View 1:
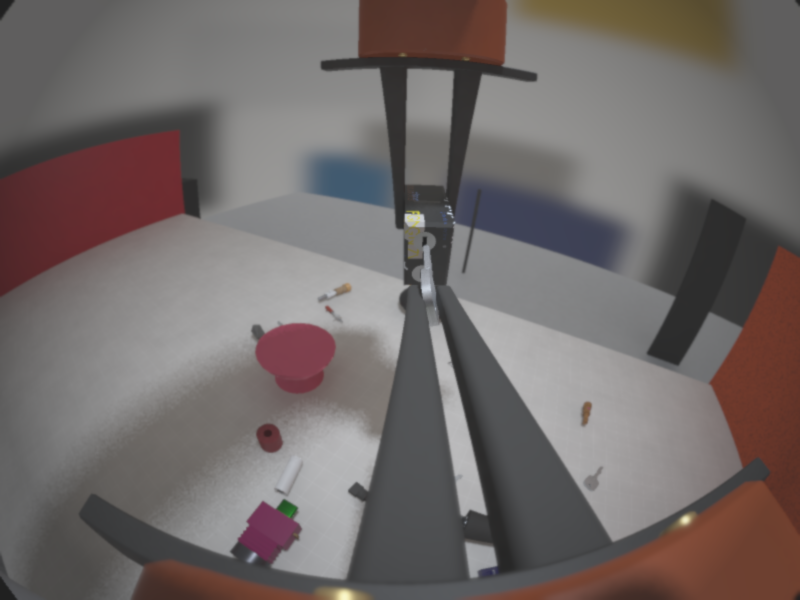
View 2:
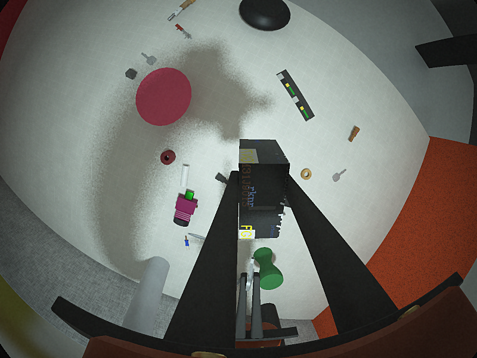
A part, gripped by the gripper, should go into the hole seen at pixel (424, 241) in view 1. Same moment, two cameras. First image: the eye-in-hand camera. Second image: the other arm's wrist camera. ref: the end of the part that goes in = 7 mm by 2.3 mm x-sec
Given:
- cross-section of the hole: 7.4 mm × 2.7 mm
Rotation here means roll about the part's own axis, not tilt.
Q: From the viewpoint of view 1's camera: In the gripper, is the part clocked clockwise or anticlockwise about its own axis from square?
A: anticlockwise

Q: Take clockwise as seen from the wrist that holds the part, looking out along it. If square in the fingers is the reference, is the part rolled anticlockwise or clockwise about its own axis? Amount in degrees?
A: 15.0° anticlockwise

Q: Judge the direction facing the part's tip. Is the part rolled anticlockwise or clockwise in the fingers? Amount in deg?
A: 15.0° clockwise

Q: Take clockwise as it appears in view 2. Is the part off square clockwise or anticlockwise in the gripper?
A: clockwise
